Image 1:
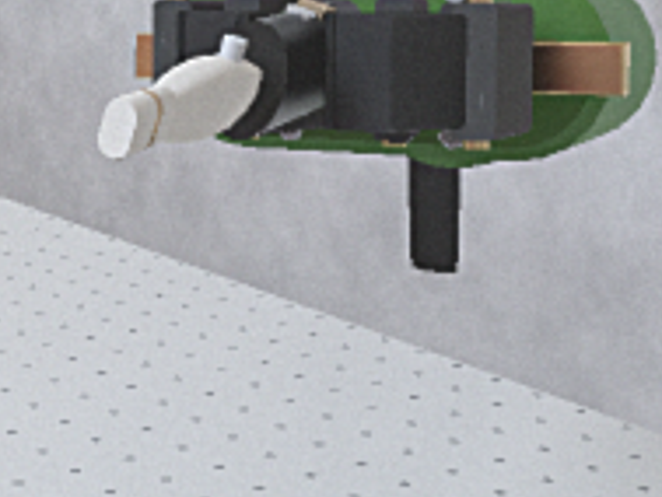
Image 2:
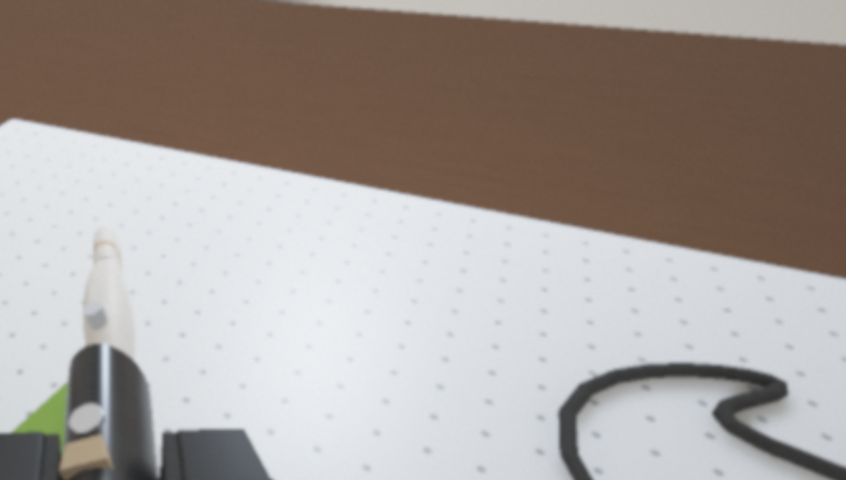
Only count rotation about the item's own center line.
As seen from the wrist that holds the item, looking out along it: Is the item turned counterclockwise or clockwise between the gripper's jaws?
counterclockwise
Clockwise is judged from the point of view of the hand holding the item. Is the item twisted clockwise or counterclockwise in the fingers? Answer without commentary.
counterclockwise
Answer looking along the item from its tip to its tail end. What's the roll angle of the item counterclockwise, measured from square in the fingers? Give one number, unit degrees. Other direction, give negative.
-19
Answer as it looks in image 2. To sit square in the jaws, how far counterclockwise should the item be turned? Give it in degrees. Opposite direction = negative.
-19
